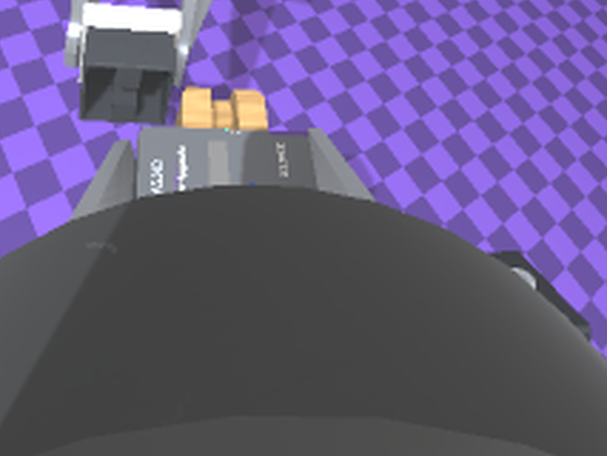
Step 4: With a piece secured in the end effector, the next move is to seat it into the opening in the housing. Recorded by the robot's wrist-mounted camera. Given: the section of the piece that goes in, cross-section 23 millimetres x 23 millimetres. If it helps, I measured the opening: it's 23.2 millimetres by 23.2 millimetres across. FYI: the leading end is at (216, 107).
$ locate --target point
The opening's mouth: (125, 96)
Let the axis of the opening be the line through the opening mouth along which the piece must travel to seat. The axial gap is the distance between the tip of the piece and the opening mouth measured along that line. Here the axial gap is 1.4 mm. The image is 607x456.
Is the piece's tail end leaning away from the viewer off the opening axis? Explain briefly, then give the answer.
If it were straight, the piece would be seen about 53° from end-on
It's seen about 60° from end-on
Its tail end leans 60 - 53 = 7° away from the viewer, so its leading end points toward the viewer
Answer: Yes
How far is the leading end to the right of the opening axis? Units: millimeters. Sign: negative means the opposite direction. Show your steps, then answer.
Leading end at (216, 107), opening at (125, 96)
Gap along the axis ≈ 1.4 mm
Pushed straight in, it lands at (216, 103)
Its miss has a component of 90.3 px to the right
Scale that way ≈ 3.43 px/mm
Offset = 90.3 / 3.43 = 26.3 mm
Answer: +26.3
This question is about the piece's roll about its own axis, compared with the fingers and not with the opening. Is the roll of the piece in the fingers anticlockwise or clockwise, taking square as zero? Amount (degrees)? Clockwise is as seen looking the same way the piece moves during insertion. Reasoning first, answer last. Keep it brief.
Across its leading end, its midline runs from (182, 105) to (249, 108)
Square in the fingers, that would run from (182, 109) to (250, 104)
So it's rolled about 11° clockwise
Answer: Clockwise, 11°
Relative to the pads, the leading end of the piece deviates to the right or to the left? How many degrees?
0°
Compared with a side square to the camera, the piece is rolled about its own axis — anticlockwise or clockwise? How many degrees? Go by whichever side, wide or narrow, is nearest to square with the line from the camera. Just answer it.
Clockwise, 11°
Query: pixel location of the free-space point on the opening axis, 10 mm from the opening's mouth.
(123, 125)
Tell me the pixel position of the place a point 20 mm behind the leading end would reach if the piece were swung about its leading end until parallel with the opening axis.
(221, 167)
